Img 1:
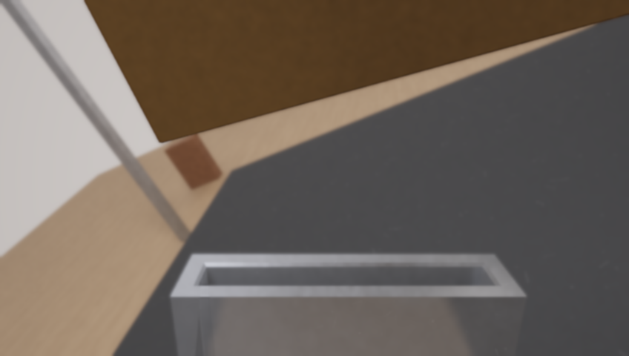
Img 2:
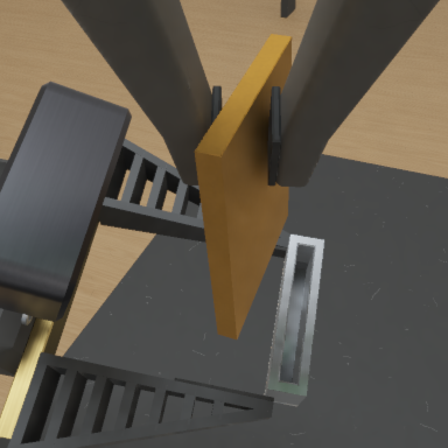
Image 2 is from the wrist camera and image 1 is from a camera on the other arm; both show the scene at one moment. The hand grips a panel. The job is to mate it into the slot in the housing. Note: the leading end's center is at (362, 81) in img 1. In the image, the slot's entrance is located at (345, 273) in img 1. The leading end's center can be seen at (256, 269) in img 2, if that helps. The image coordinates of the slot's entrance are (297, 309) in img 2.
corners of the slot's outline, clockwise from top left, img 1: (206, 264), (482, 264), (496, 284), (197, 284)
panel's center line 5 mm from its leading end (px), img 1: (346, 27)
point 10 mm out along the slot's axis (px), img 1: (347, 211)
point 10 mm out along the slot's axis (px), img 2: (301, 300)
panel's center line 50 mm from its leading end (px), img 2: (250, 113)
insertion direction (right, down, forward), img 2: [-0.01, 0.49, 0.87]
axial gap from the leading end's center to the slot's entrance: 29.6 mm
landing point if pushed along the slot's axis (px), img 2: (252, 300)
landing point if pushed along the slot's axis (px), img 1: (352, 340)

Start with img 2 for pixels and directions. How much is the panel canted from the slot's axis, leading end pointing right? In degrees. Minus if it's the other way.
+8

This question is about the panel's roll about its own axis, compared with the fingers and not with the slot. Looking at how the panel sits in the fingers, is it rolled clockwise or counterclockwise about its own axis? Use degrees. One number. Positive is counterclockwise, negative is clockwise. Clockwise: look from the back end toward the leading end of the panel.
-19

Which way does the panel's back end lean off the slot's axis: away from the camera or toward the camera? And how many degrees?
away, 18 degrees

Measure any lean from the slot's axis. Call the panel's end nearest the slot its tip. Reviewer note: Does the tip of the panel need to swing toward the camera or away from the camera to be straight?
The tip needs to swing 18° away from the camera.

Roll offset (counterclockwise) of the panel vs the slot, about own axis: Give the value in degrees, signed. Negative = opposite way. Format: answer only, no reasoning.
-10

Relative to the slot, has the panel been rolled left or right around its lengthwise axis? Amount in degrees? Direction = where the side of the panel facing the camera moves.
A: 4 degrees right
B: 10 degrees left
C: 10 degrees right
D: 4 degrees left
B

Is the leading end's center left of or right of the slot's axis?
left

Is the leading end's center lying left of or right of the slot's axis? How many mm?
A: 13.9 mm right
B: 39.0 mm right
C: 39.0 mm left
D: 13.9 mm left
D

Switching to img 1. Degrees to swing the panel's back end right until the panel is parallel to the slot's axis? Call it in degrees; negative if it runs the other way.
+18

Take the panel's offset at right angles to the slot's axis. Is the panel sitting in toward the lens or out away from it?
in

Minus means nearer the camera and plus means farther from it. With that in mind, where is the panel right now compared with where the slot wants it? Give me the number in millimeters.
-13.9 mm

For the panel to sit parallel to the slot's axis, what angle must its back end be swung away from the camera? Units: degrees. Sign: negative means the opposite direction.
+8

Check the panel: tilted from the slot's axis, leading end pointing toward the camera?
no
